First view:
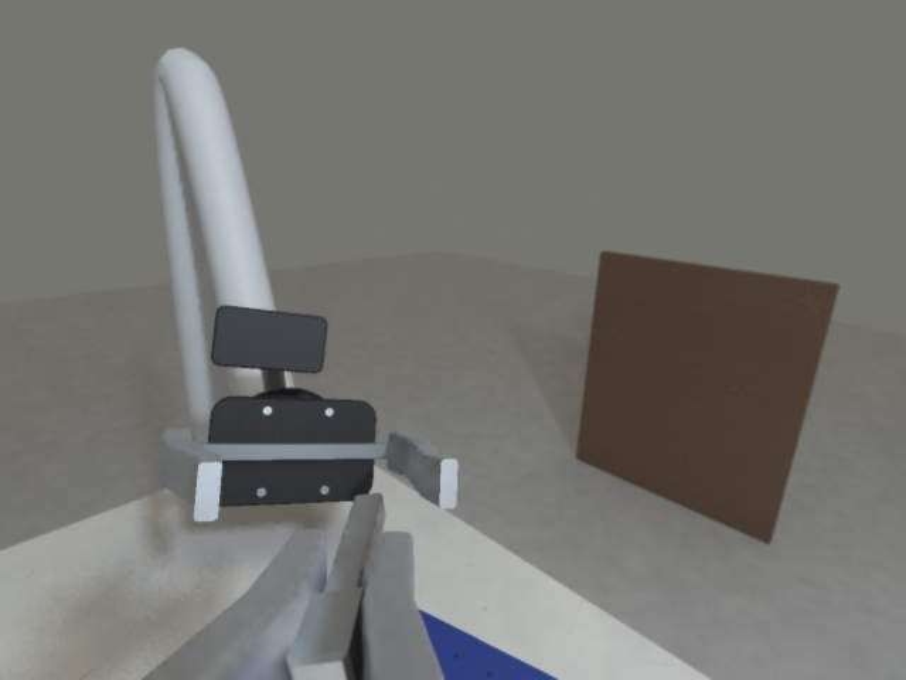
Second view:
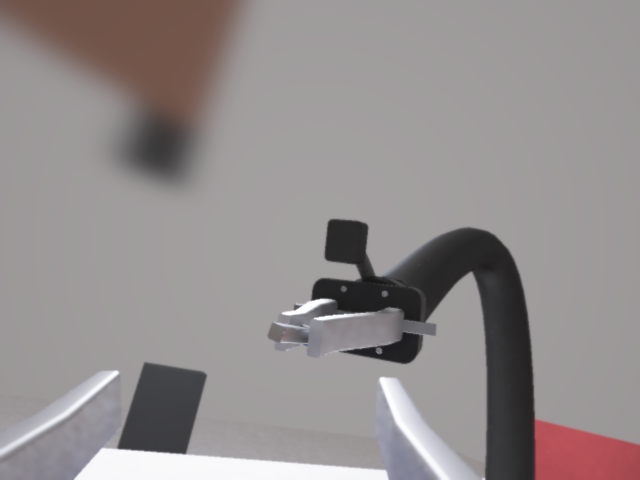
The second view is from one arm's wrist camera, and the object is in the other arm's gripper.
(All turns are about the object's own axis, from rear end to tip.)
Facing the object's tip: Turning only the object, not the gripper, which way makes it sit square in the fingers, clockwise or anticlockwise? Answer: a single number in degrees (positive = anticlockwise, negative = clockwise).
10
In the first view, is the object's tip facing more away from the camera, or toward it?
away
